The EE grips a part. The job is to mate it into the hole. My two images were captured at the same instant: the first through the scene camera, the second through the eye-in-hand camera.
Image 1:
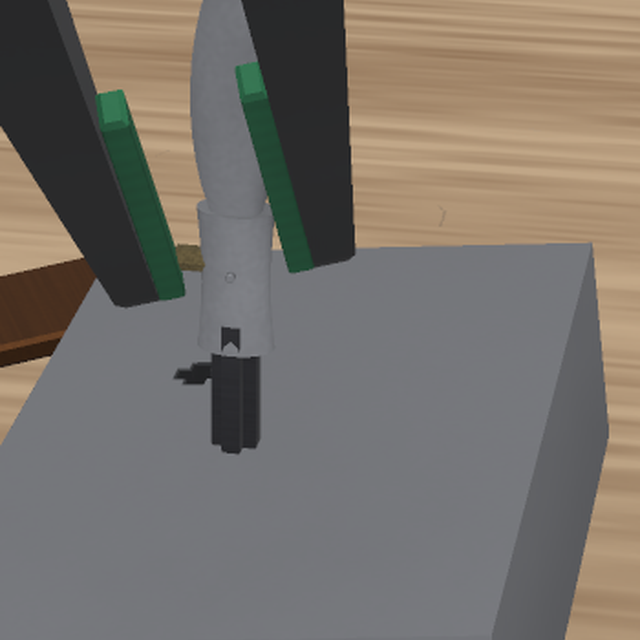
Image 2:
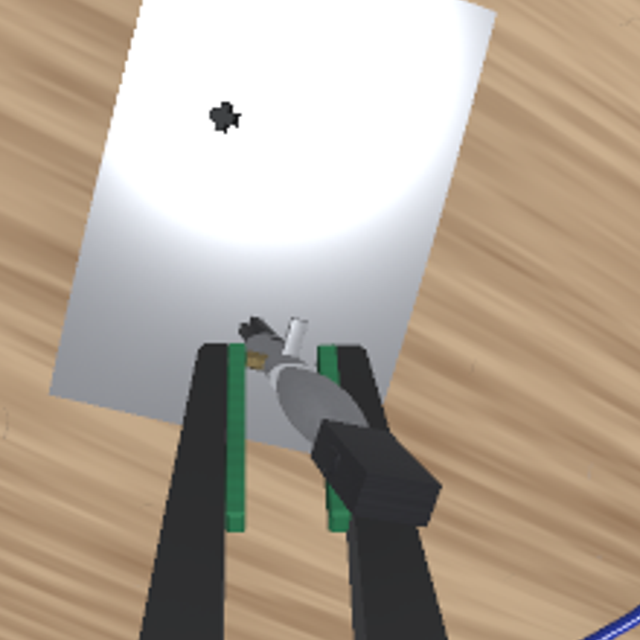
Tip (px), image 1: (236, 442)
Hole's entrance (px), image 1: (198, 373)
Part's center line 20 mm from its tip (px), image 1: (236, 259)
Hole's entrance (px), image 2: (224, 117)
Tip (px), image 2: (252, 330)
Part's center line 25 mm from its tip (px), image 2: (294, 379)
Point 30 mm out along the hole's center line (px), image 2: (240, 118)
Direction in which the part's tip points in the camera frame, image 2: [-0.21, -0.28, 0.94]
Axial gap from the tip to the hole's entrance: 9.0 mm
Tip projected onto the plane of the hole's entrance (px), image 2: (247, 317)
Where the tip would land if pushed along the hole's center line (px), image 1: (247, 522)
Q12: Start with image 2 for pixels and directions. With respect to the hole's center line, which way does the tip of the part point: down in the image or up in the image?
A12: Up
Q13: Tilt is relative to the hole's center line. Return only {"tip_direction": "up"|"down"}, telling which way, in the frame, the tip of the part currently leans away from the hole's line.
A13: {"tip_direction": "up"}
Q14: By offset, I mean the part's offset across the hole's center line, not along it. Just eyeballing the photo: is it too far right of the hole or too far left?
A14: It's too far right.
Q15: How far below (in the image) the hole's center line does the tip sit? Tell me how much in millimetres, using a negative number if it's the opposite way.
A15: 33.0
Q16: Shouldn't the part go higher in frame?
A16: Yes
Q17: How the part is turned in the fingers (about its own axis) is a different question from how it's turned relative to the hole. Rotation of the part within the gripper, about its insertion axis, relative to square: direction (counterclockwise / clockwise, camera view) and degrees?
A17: clockwise, 16°
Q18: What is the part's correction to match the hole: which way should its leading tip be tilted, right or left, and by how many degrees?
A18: Right, 7 degrees
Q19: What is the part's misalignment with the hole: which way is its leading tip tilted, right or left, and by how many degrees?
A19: Left, 7 degrees
